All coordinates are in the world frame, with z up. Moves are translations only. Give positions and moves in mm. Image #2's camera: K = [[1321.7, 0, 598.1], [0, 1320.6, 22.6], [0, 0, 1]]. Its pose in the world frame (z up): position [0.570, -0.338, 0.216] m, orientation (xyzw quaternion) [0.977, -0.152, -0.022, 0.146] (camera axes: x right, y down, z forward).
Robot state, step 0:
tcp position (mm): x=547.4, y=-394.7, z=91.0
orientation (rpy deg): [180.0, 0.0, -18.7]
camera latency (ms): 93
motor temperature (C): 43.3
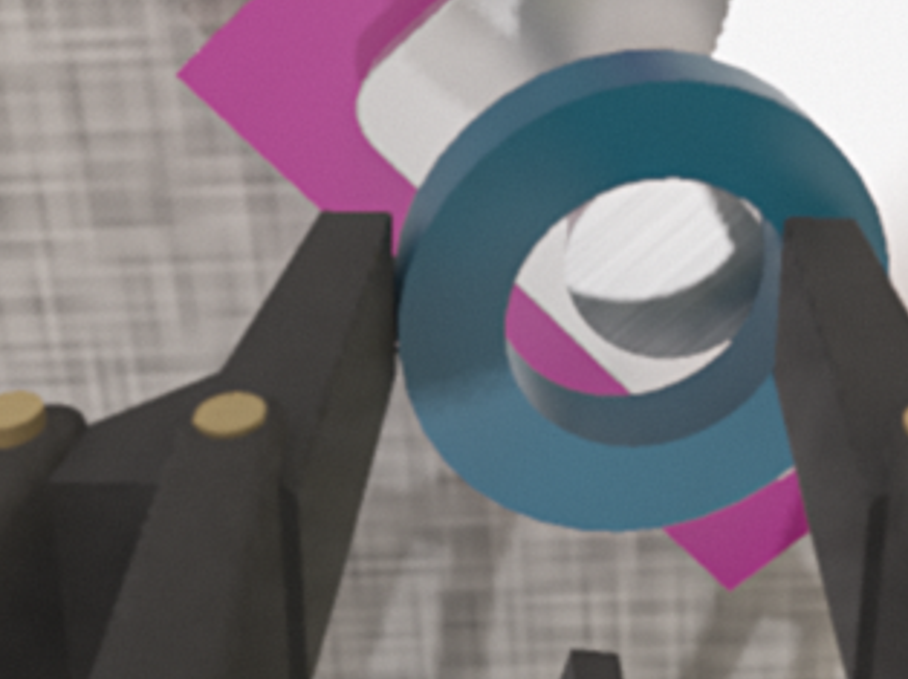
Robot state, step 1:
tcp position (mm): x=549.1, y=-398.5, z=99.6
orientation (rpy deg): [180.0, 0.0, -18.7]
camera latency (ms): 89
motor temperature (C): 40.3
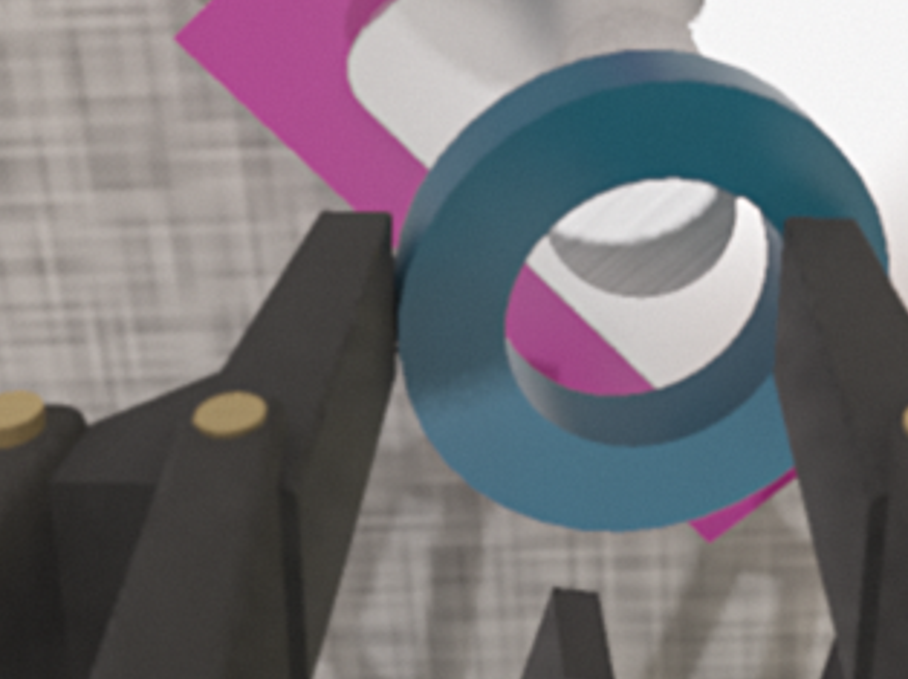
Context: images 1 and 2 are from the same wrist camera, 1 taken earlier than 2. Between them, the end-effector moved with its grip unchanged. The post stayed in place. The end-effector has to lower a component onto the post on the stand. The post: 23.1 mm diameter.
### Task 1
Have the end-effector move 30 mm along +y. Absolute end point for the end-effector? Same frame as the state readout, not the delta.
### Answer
x=549.1, y=-368.5, z=99.6
